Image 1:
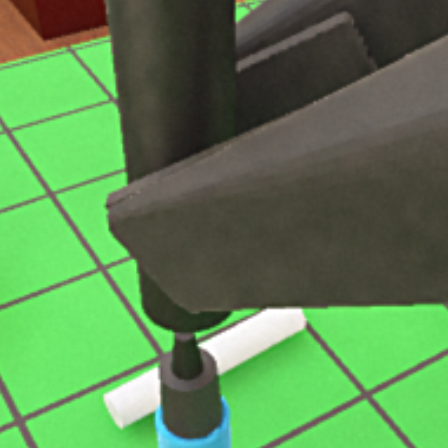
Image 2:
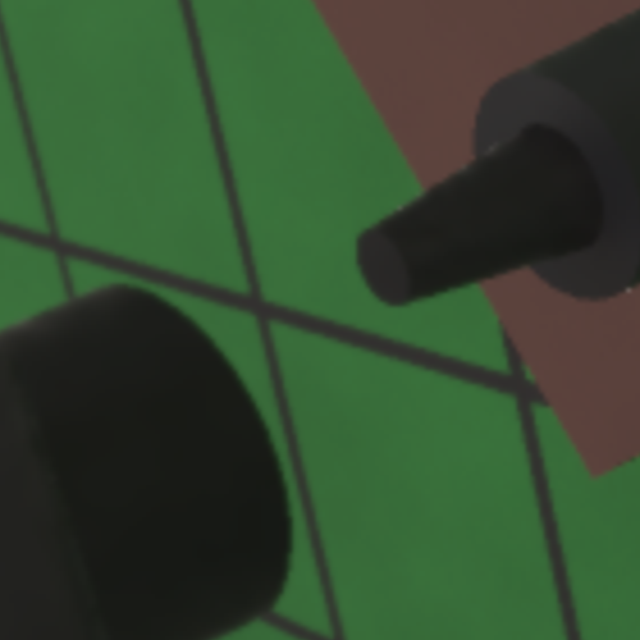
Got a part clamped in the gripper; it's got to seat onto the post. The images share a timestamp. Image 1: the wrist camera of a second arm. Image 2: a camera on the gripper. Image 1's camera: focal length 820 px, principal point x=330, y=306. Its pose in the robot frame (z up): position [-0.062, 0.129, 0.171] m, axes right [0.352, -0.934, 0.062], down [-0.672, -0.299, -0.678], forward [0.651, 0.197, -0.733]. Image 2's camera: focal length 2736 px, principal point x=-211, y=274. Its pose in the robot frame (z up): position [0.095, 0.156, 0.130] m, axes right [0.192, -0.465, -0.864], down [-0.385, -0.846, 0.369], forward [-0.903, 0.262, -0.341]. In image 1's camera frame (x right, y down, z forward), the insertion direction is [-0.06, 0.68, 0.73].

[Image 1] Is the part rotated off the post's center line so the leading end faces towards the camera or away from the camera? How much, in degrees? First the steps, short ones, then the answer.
Leading end at x=189, y=300
30 mm back along its center line: x=178, y=112
If it were straight, that would be at x=172, y=119
The difference has a component of 6.9 px away from the camera
At about 5.1 px/mm, that's 6.9 / 5.1 = 1.4 mm
Its rear end leans asin(1.4 / 30) = 3° that way, so its leading end points towards the camera
Answer: towards, 3 degrees
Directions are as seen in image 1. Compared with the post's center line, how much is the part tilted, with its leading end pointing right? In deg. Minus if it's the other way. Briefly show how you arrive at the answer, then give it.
Leading end at x=189, y=300
30 mm back along its center line: x=178, y=112
If it were straight, that would be at x=172, y=119
The difference has a component of 6.4 px right
At about 8.94 px/mm, that's 6.4 / 8.94 = 0.7 mm
Its rear end leans asin(0.7 / 30) = 1° that way, so its leading end points left
Answer: -1
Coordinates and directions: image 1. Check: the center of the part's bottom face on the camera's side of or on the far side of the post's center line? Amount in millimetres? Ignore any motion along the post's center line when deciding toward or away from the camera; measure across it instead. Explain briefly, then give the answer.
Image 1: leading end at x=189, y=300, post at x=184, y=332
Image 2: leading end at x=179, y=451, post at x=382, y=268
Let g be the gap along the axis, d the offset away from image 1's camera, and s the offset to the right in image 1
s ≈ 1.2 mm
In image 1 it looks 4.4 mm out along the axis: 0.66 g + 0.75 d - 0.01 s = 4.4
In image 2 it looks 9.3 mm out along the axis: 0.86 g - 0.38 d - 0.35 s = 9.3
Solving: g = 10.0 mm, d = -2.9 mm
Answer: camera's side, 2.9 mm
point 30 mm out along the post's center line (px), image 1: x=167, y=174
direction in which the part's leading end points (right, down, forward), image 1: [-0.08, 0.71, 0.70]
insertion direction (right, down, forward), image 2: [0.86, -0.37, 0.34]
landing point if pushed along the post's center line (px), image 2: x=398, y=346
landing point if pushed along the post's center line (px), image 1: x=193, y=346
